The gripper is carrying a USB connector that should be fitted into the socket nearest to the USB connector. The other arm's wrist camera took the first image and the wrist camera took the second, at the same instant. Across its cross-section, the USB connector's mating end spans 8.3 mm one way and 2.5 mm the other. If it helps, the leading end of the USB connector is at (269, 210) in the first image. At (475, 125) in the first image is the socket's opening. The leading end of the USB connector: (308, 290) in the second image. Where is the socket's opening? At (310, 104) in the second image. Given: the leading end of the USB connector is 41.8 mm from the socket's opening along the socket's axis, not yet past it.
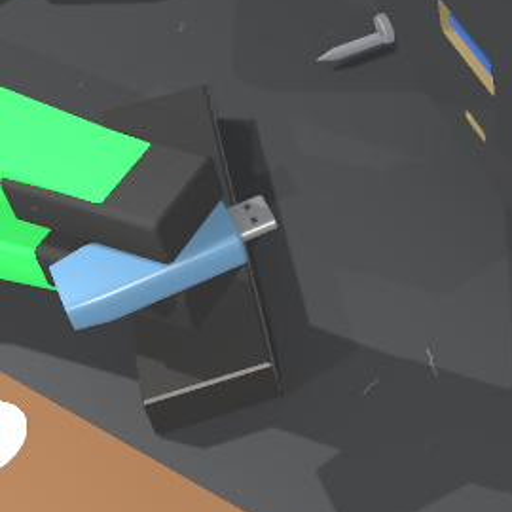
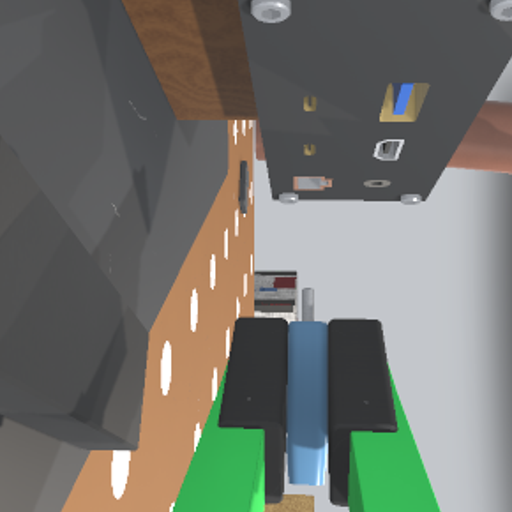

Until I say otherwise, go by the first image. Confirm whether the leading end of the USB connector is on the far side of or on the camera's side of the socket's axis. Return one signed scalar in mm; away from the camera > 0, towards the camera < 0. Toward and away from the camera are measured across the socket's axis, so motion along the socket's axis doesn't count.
0.1
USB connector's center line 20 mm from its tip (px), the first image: (162, 255)
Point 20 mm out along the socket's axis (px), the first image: (380, 165)
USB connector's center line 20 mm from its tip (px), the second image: (307, 389)
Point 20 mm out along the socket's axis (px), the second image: (309, 190)
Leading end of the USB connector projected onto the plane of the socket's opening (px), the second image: (309, 103)
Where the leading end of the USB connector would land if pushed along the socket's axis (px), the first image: (474, 125)
